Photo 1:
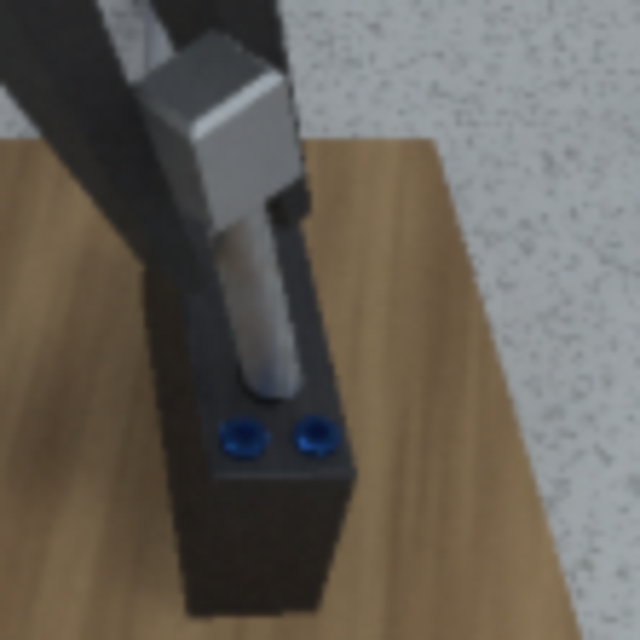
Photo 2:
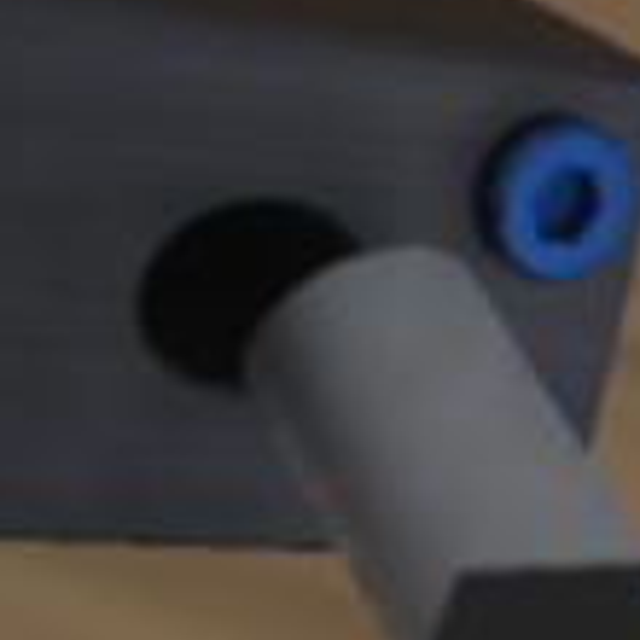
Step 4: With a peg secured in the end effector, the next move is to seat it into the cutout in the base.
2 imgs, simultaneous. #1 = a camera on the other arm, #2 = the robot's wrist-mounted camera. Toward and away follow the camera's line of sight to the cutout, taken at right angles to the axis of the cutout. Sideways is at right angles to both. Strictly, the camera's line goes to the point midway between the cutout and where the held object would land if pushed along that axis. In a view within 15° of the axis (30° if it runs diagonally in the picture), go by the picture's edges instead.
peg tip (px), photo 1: (272, 376)
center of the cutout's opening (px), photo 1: (265, 378)
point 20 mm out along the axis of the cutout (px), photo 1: (288, 263)
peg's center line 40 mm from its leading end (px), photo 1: (215, 130)
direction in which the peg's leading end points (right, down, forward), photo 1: [0.20, 0.50, 0.84]
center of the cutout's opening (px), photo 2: (255, 297)
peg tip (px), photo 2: (362, 330)
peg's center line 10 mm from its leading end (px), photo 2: (473, 521)
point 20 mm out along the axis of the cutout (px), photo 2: (540, 521)
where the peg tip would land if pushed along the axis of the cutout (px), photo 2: (320, 299)
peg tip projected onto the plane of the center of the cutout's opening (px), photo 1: (269, 393)
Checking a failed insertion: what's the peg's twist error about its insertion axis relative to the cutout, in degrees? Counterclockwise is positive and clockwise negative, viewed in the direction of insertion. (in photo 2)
30.0°
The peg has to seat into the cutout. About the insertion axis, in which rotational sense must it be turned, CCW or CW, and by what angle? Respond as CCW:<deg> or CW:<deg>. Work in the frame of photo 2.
CW:30.0
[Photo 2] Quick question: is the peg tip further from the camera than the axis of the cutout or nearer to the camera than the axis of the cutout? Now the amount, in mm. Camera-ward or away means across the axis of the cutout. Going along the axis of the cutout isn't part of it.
further, 2 mm
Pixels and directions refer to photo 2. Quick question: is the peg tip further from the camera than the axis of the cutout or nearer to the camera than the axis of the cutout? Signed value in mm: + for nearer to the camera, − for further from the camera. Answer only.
-2
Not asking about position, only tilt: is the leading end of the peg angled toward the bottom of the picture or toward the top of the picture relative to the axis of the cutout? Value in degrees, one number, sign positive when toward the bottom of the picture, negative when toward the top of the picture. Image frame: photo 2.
-15.4
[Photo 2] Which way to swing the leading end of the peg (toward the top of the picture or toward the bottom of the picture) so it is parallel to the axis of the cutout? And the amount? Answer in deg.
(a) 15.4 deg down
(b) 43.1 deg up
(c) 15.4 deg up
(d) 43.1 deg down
a
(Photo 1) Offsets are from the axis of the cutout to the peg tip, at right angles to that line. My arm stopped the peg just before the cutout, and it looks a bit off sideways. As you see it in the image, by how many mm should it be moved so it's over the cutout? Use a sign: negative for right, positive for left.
+1 mm
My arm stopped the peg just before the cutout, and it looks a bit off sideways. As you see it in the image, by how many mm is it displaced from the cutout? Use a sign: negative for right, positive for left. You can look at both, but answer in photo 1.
-1 mm
